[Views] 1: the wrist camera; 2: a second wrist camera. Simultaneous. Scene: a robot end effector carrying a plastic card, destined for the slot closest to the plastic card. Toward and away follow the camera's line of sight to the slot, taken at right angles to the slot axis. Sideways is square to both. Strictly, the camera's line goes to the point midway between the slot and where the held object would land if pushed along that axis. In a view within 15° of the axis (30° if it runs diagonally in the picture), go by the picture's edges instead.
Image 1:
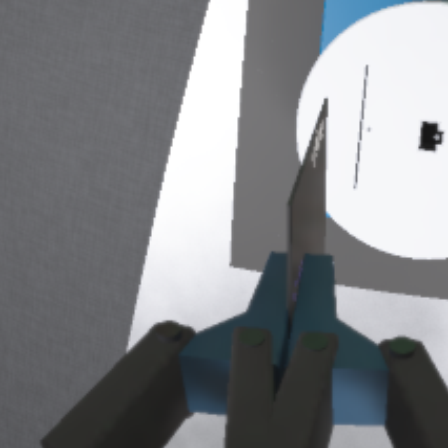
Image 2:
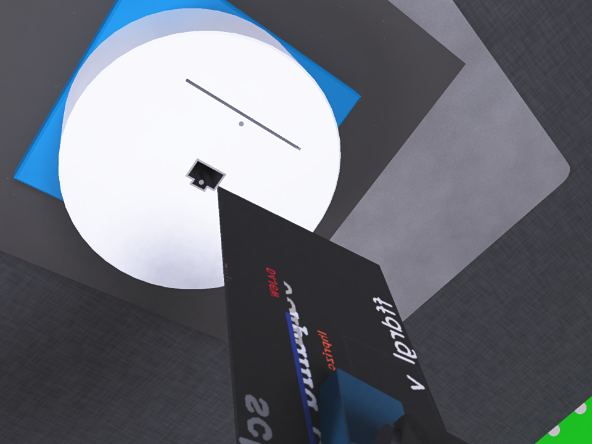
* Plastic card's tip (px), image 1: (324, 184)
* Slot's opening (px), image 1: (360, 128)
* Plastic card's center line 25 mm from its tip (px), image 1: (317, 215)
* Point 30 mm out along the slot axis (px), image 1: (349, 143)
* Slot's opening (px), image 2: (246, 116)
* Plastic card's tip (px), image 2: (302, 228)
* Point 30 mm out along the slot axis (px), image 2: (262, 146)
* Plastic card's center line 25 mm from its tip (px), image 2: (317, 285)
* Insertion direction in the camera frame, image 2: [-0.26, -0.48, 0.84]
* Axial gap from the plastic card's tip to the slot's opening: 86 mm
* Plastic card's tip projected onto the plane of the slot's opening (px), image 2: (243, 119)
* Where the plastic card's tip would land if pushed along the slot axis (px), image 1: (364, 128)
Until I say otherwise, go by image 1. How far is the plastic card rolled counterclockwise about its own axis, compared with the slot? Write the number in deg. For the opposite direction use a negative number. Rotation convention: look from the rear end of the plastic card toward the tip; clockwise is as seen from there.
+3
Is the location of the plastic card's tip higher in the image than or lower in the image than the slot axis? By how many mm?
0 mm
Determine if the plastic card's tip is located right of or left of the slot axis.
Right
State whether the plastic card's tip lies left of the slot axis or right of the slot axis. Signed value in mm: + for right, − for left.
+2
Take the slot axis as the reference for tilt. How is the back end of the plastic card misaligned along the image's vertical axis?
Tilted down
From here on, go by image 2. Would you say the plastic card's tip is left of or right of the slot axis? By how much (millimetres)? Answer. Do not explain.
2 mm left
